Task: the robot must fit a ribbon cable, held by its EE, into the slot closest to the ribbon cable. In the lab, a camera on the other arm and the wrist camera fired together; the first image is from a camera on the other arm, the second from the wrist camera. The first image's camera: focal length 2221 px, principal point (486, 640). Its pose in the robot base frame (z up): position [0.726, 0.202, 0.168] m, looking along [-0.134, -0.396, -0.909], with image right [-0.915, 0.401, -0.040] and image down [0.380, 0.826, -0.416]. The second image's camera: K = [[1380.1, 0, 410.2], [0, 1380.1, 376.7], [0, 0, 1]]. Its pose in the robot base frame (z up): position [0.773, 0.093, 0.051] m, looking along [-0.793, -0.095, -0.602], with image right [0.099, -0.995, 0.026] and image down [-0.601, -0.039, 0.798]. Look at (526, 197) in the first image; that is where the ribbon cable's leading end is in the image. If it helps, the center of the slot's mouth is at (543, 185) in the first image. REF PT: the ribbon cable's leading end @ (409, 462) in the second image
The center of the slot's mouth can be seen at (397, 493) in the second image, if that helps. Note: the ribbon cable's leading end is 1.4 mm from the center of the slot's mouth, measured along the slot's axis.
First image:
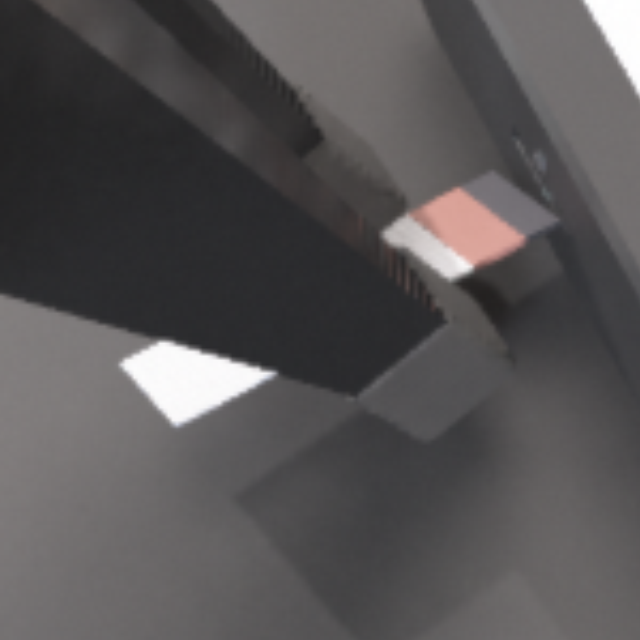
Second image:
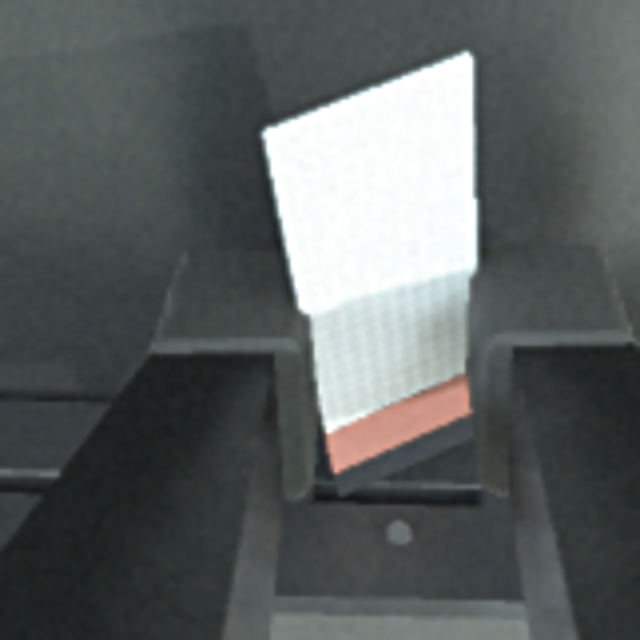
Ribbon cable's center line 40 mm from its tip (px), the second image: (371, 121)
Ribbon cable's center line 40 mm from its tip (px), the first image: (169, 383)
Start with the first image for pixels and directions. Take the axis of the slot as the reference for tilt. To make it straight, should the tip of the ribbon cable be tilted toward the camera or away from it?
The tip should be tilted 7° toward the camera.
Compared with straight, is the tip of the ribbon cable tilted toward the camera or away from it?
The tip is tilted 7° away from the camera.
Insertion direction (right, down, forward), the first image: [0.92, -0.38, 0.13]
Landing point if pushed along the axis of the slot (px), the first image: (539, 192)
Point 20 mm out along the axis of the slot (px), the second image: (423, 345)
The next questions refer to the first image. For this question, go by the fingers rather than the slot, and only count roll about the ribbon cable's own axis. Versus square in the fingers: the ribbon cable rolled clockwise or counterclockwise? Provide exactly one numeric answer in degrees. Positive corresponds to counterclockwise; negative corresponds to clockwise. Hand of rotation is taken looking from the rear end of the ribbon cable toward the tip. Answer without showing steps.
24
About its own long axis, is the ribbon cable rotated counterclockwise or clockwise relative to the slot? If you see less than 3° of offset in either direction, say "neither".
Counterclockwise
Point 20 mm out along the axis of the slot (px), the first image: (353, 259)
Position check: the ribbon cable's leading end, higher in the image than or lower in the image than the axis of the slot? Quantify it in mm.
0 mm
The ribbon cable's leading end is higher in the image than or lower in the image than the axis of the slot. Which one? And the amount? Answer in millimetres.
0 mm
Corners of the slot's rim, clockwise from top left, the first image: (513, 126), (573, 235), (573, 245), (513, 137)
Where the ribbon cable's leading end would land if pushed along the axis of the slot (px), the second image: (407, 471)
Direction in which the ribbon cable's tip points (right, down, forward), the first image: [0.84, -0.48, 0.24]
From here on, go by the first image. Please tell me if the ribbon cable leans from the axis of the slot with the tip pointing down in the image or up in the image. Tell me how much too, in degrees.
Up, 6°
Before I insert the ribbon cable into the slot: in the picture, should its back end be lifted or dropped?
Lifted
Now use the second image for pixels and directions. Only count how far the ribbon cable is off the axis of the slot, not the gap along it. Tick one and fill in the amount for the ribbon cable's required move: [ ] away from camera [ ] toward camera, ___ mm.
Toward camera, 2 mm
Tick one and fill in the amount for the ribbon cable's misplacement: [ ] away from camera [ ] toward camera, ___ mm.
Away from camera, 2 mm
